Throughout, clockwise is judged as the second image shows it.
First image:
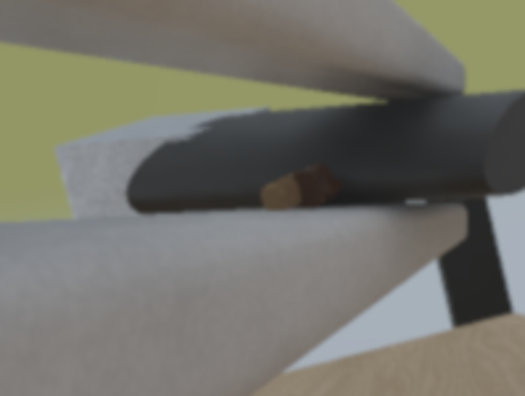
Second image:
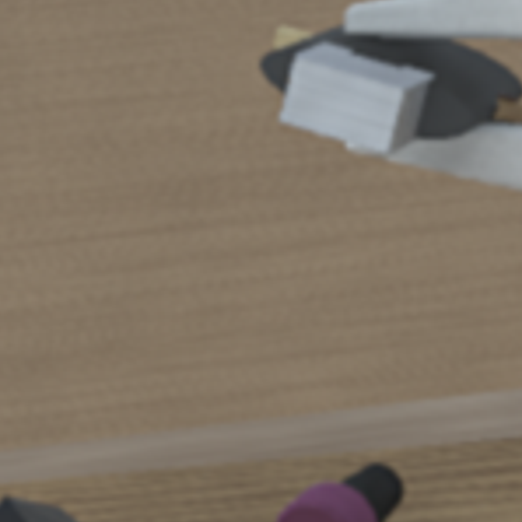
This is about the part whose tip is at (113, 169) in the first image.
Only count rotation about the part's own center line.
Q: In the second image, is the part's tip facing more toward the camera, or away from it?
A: Toward
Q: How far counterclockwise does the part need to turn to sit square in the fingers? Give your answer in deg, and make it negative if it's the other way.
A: 14.9
